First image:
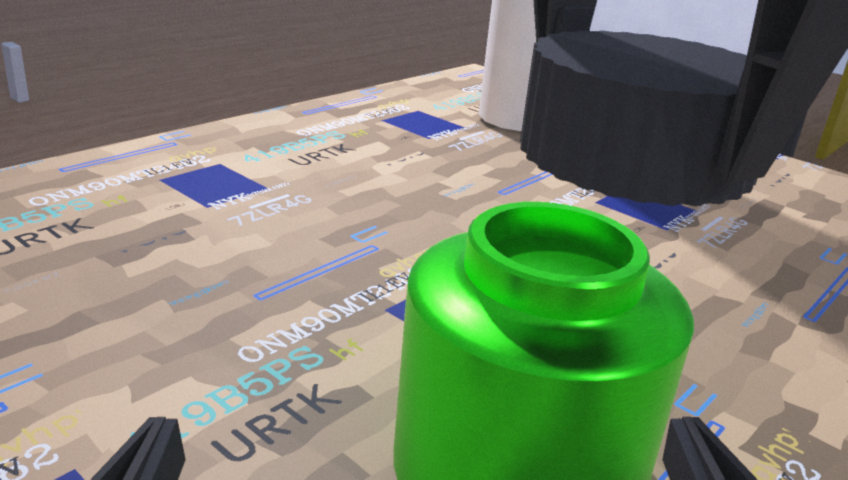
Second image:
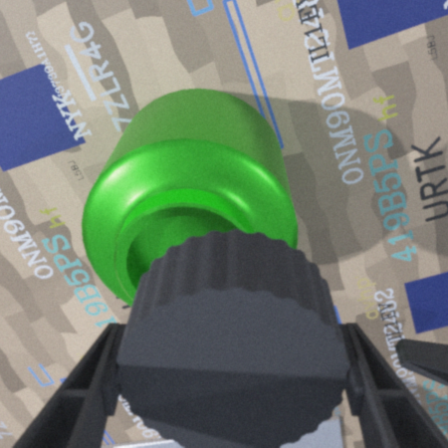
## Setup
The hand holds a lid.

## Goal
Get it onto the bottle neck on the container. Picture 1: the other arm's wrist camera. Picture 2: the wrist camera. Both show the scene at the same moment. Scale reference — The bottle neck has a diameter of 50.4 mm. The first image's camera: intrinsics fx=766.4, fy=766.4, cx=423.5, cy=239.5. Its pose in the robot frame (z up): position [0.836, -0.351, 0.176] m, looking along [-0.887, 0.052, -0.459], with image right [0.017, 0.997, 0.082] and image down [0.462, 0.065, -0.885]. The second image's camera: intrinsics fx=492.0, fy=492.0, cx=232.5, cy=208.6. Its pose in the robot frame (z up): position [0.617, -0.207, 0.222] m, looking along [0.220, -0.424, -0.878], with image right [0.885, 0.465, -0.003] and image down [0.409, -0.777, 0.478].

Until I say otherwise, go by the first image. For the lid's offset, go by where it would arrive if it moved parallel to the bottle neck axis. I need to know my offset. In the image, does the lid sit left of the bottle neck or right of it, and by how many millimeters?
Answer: Right of it, 15.0 mm

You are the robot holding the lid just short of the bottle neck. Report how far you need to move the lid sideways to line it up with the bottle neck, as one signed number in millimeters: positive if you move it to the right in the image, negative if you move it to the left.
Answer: -15.0 mm

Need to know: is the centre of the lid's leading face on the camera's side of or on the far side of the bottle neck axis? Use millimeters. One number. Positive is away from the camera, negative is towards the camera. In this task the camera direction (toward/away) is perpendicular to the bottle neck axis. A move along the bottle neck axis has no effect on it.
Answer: -8.2

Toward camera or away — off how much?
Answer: 8.2 mm toward the camera.

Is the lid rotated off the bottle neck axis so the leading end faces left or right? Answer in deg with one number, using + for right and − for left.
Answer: 0.2
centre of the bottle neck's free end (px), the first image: (558, 238)
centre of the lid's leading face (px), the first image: (634, 157)
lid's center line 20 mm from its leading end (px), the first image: (652, 77)
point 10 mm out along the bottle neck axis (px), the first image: (564, 205)
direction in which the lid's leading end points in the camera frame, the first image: [-0.08, 0.89, 0.46]
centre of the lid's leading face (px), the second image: (233, 313)
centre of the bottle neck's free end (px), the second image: (186, 267)
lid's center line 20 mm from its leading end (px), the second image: (232, 366)
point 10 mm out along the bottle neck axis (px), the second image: (183, 285)
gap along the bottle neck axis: 29.6 mm
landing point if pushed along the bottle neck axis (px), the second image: (233, 255)
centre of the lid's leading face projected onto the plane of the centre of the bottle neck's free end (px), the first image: (611, 262)

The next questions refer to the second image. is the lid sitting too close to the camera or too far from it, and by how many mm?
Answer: too close to the camera, 6.4 mm

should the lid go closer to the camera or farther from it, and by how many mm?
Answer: farther from the camera, 6.4 mm
